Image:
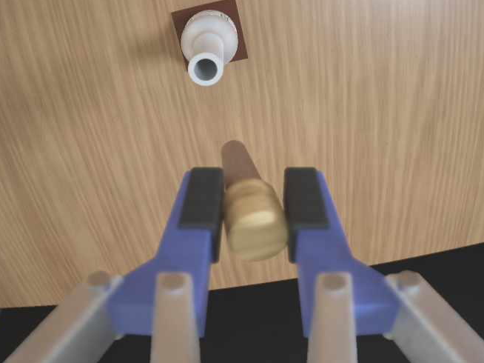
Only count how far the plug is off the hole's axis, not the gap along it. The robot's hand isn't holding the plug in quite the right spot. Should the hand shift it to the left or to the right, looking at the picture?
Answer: It should shift it to the left.

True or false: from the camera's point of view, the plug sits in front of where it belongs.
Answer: False

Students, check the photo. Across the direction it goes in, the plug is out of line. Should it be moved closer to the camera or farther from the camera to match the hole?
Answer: Closer

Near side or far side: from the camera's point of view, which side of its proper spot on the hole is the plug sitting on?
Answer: Far side

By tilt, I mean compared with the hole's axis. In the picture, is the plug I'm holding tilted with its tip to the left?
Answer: Yes

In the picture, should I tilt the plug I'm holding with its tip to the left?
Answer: No

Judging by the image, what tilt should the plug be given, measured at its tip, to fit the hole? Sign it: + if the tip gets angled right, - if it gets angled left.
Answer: 6°
